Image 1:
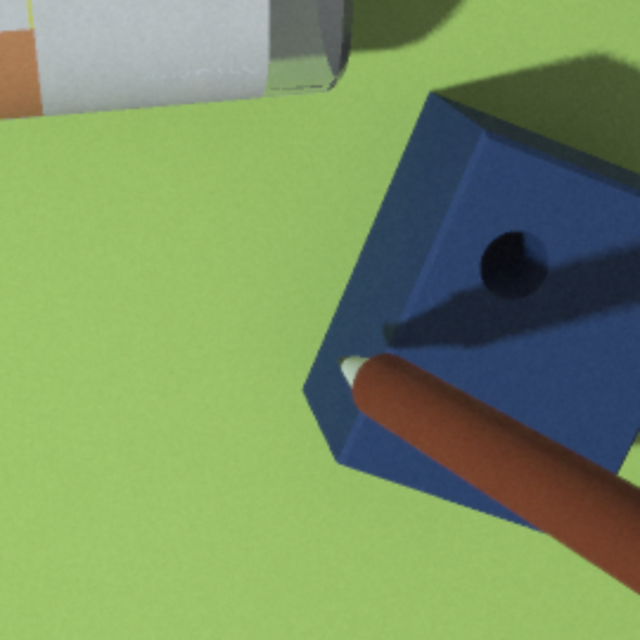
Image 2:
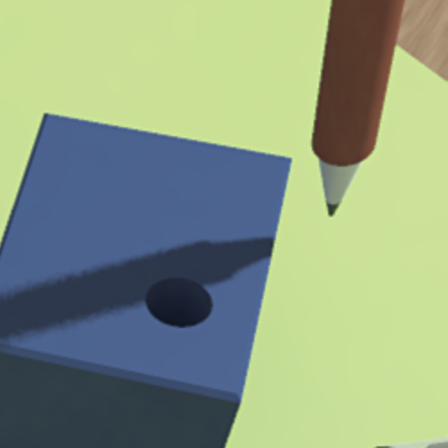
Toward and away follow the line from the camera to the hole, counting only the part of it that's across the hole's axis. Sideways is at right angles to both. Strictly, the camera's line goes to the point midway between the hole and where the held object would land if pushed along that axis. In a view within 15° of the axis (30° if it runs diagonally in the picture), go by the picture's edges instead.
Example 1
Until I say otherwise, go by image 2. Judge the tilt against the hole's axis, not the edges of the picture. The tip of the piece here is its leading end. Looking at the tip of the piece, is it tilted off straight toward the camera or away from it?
Away

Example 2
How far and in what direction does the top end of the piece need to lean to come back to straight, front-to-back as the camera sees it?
9° away from the camera

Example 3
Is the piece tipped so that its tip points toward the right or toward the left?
Its tip points toward the right.

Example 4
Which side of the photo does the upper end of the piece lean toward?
The left.

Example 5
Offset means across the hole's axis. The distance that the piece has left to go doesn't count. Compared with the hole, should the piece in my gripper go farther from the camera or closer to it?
It should go closer to the camera.

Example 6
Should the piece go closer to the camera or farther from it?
Closer

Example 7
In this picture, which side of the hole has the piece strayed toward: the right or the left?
It has strayed toward the right.

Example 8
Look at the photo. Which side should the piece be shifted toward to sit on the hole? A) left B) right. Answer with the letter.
A
